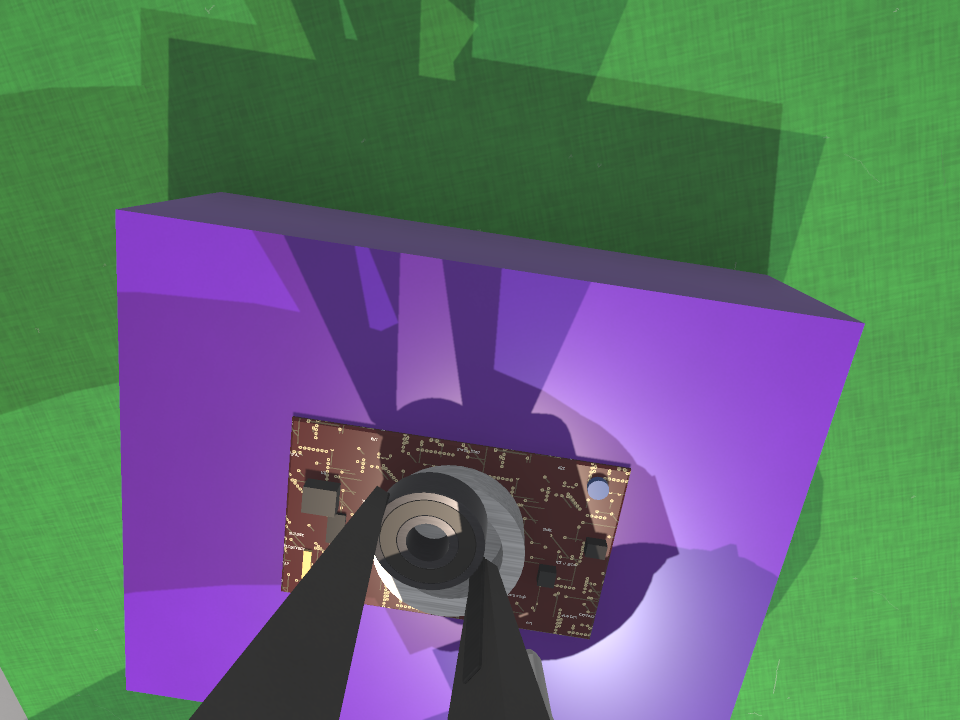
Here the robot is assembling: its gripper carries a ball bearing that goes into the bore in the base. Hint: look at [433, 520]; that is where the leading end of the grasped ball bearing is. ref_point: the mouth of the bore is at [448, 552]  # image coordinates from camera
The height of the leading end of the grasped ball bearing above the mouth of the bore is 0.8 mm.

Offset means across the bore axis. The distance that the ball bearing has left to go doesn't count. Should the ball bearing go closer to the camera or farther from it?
Farther
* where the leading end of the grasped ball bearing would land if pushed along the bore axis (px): [433, 519]
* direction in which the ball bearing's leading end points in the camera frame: [0.09, -0.32, 0.94]

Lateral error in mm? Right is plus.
-6 mm

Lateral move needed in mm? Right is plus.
6 mm
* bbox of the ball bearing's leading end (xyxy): [379, 472, 487, 567]

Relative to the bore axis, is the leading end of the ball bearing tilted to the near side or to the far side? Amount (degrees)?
near side, 1°
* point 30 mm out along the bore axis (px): [438, 619]
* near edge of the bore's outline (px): [456, 505]
